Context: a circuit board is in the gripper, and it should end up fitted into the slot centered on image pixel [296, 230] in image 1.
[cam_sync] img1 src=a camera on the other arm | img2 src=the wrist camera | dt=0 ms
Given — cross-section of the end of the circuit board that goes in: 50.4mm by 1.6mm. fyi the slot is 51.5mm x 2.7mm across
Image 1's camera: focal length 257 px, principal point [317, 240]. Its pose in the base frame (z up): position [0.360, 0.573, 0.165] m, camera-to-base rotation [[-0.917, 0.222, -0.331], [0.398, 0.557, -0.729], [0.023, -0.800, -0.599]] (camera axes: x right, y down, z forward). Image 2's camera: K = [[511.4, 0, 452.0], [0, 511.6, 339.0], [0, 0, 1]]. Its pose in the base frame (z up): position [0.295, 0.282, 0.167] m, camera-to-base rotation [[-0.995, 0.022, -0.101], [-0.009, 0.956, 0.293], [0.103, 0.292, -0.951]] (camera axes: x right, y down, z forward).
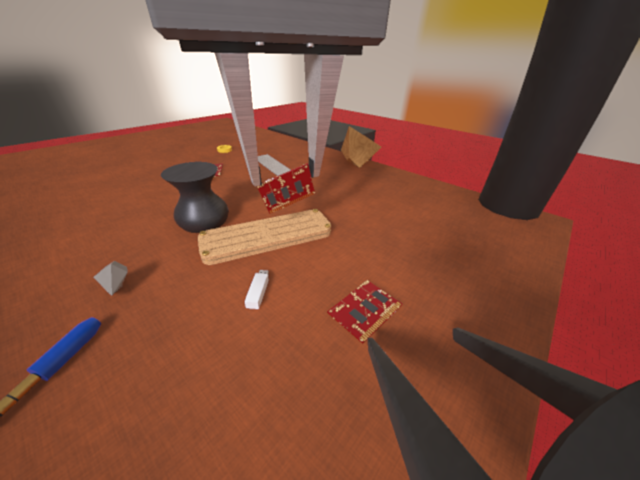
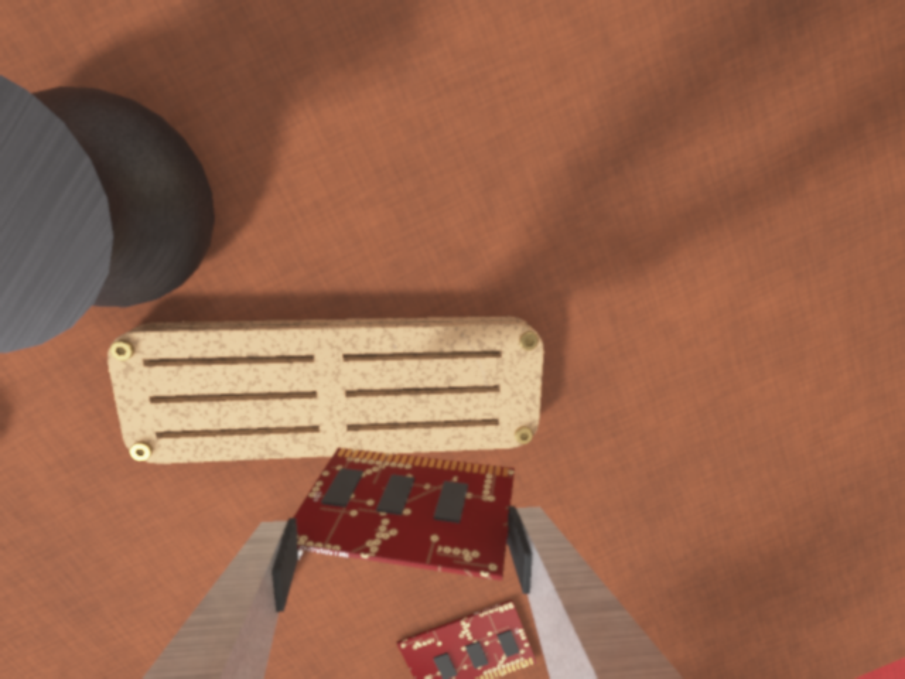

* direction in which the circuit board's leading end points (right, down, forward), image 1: [0.18, 0.63, 0.76]
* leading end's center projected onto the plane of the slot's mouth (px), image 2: [419, 412]
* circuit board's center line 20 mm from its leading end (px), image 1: [287, 187]
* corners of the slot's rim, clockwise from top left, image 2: [346, 424], [499, 418], [499, 425], [346, 431]
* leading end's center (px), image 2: [424, 459]
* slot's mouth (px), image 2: [424, 424]
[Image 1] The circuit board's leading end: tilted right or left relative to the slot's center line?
right
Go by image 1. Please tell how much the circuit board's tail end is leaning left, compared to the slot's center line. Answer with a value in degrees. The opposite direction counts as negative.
13
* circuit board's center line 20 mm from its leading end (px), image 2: [405, 509]
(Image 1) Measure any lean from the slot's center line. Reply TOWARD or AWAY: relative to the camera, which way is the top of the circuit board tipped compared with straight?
TOWARD
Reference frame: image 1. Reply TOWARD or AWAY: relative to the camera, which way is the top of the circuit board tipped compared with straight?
TOWARD
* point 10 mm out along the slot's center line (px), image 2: [425, 439]
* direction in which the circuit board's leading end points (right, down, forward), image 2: [0.18, -0.41, 0.90]
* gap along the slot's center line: 30.1 mm
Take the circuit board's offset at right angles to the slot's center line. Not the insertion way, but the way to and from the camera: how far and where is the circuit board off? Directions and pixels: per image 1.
3.9 mm too far from the camera
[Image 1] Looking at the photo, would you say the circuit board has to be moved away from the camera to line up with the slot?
No
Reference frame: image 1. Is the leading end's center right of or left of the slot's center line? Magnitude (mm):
2.8 mm left
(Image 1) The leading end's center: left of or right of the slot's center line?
left
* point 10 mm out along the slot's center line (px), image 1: [296, 222]
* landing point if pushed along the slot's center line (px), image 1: [293, 228]
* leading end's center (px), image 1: [292, 203]
